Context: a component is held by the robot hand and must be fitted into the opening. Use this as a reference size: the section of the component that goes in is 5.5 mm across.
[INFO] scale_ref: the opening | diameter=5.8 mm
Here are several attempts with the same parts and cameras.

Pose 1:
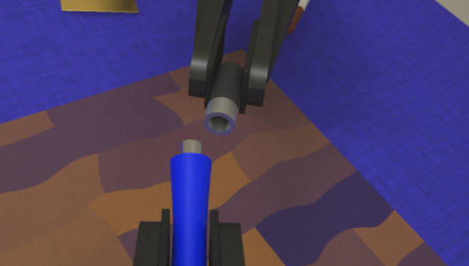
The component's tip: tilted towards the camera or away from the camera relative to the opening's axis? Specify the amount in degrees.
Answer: 14.5° towards
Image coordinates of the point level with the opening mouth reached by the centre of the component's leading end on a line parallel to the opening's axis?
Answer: (197, 120)

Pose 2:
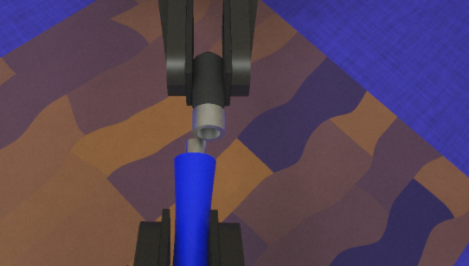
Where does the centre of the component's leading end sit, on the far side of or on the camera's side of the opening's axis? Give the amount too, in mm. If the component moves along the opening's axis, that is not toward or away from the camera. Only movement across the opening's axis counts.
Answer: 2.5 mm to the far side
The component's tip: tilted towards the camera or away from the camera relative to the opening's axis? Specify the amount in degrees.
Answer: 2.4° towards
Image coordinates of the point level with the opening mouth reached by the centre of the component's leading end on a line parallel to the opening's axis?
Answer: (195, 138)

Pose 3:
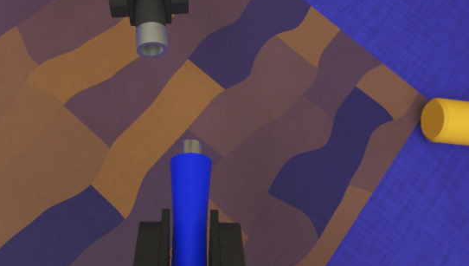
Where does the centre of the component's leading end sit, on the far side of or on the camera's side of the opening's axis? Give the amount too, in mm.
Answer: 5.2 mm to the far side
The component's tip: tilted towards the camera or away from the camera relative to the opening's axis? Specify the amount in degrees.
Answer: 7.4° away
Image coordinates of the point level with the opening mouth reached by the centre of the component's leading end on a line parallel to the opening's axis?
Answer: (184, 57)

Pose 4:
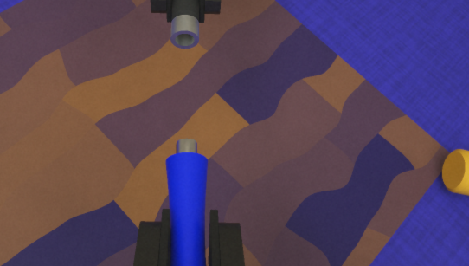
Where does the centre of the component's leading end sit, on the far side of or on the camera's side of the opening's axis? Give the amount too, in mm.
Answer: 3.7 mm to the camera's side
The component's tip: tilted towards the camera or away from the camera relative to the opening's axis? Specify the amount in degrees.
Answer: 1.8° towards
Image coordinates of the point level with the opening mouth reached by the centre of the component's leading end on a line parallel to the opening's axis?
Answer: (188, 31)

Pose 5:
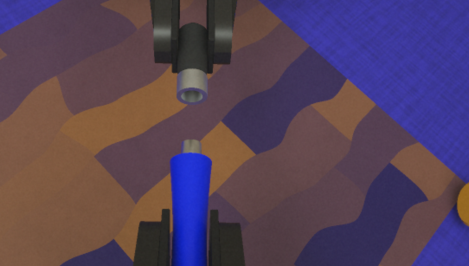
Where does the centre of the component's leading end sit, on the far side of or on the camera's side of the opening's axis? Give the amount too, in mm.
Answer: 0.0 mm
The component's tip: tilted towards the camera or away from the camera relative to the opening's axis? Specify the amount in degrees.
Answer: 0.0°
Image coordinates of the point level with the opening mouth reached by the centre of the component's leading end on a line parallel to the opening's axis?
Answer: (191, 96)

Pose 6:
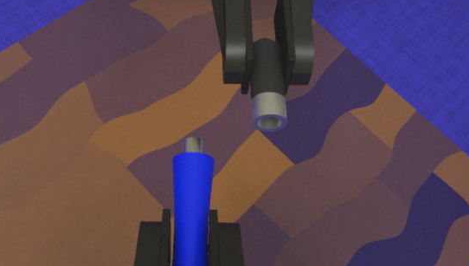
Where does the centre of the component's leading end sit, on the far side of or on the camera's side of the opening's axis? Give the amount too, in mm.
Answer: 7.1 mm to the far side
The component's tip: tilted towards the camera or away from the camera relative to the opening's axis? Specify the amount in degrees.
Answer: 3.1° towards
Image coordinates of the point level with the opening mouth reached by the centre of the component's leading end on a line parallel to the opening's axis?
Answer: (194, 138)

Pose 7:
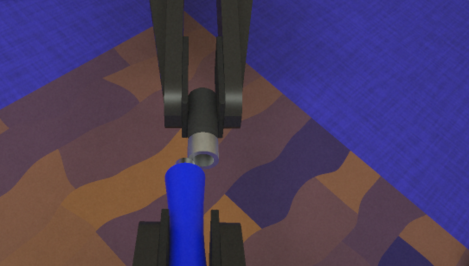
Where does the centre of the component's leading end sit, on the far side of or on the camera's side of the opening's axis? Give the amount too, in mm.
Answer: 1.1 mm to the far side
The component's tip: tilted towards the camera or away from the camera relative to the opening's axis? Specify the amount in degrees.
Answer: 14.6° away
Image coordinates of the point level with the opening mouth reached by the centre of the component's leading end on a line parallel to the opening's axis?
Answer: (184, 162)

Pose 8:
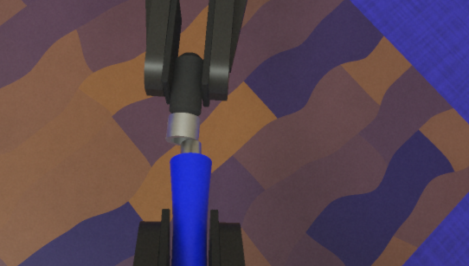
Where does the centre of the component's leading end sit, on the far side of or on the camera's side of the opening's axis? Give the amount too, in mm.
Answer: 0.2 mm to the camera's side
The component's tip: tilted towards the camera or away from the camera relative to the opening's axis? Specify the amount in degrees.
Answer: 11.8° away
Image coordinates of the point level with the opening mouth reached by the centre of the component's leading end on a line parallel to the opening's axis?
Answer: (191, 141)
